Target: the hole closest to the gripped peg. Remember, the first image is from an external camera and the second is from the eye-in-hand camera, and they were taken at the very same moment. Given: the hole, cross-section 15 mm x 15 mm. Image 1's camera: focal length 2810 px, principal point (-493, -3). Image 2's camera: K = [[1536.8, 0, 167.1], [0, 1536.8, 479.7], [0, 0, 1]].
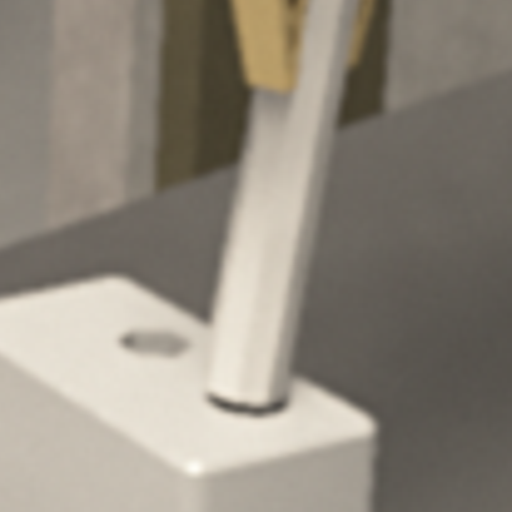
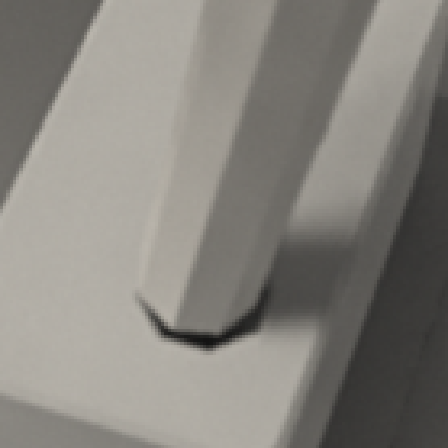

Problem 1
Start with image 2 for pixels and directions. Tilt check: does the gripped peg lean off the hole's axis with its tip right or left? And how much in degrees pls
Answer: 10° left

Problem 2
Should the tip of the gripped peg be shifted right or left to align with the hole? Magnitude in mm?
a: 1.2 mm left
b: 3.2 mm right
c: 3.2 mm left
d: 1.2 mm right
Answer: d

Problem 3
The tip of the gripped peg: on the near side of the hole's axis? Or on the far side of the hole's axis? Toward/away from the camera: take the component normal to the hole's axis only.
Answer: far side

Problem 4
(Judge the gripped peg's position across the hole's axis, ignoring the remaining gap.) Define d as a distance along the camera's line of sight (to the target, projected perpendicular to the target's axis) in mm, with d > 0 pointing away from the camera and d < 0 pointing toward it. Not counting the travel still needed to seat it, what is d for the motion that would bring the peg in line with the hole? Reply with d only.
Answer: -1.0

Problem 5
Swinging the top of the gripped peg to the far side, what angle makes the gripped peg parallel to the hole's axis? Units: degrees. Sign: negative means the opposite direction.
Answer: 2

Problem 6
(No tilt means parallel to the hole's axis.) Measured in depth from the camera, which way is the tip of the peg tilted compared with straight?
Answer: Away from the camera

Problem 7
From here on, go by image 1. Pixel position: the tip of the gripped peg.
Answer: (241, 391)

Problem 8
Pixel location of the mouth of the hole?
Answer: (248, 398)

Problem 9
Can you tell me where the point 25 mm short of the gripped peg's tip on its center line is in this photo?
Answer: (264, 271)

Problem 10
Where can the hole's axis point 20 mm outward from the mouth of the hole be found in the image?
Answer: (254, 304)

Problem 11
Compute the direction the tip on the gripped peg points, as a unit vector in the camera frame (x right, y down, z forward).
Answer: [-0.13, 0.97, 0.19]

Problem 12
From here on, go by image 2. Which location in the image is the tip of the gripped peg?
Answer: (196, 280)

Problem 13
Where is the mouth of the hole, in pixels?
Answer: (205, 292)

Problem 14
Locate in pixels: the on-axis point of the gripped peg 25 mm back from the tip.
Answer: (233, 167)

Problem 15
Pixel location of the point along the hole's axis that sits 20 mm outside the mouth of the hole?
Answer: (206, 200)

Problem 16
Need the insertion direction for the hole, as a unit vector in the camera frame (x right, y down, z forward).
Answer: [0.02, 0.42, 0.91]

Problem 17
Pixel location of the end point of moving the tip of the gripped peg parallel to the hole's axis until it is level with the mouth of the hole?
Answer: (196, 286)

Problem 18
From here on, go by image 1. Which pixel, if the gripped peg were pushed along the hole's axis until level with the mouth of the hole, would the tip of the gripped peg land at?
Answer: (241, 398)

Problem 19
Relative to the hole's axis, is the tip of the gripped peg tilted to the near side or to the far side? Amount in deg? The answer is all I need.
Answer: 7° to the near side

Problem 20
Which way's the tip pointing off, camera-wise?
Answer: Toward the camera.

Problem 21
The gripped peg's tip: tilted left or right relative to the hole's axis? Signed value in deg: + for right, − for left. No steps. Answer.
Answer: -7

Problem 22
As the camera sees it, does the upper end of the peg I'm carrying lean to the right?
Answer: Yes
